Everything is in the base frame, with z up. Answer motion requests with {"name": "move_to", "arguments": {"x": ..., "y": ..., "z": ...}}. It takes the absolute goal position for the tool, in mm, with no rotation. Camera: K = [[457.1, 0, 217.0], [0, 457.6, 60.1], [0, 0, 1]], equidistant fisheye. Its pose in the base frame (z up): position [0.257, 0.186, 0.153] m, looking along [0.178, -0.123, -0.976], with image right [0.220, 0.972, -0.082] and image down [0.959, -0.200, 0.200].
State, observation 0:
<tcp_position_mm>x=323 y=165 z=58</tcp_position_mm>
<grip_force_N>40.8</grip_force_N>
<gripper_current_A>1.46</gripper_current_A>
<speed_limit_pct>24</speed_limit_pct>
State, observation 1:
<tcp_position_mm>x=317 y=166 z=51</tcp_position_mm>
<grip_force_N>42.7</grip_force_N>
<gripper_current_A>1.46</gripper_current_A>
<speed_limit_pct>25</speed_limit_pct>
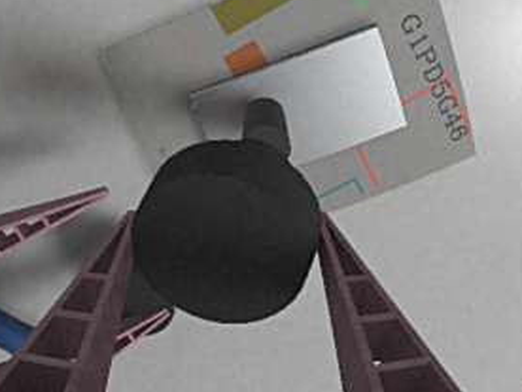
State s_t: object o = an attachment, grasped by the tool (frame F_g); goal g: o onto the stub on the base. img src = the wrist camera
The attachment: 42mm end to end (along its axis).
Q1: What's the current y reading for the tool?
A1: 166
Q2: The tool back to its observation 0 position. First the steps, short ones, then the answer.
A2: Now at x=317 y=166 z=51
Move by x=6 y=-1 z=7
x: 317 + 6 = 323
y: 166 - 1 = 165
z: 51 + 7 = 58
Answer: {"name": "move_to", "arguments": {"x": 323, "y": 165, "z": 58}}
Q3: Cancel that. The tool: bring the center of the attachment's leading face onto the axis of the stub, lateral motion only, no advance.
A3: {"name": "move_to", "arguments": {"x": 318, "y": 171, "z": 51}}
